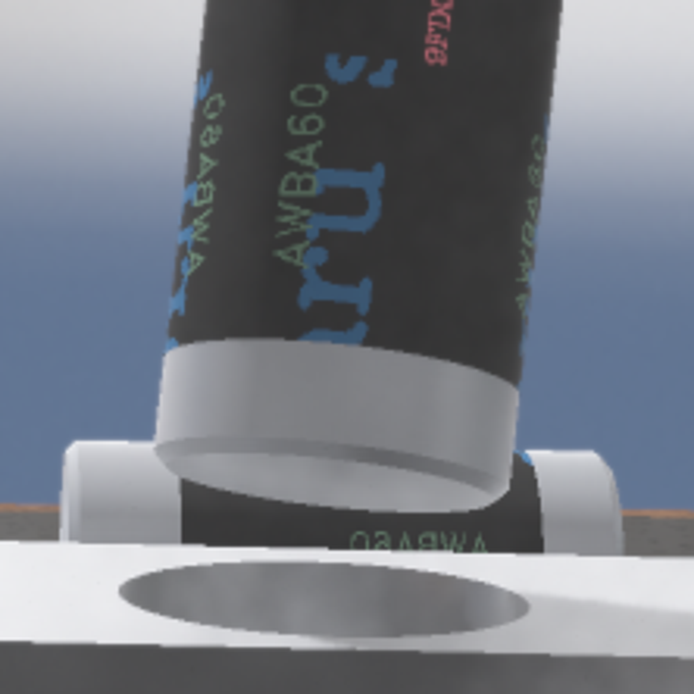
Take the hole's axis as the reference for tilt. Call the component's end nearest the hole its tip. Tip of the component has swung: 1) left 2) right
1
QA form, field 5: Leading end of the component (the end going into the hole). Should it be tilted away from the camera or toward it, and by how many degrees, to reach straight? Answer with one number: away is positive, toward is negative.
17°
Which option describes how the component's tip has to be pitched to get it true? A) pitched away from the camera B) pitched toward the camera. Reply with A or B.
A
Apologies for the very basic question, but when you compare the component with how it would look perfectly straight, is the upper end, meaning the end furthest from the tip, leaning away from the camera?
Yes
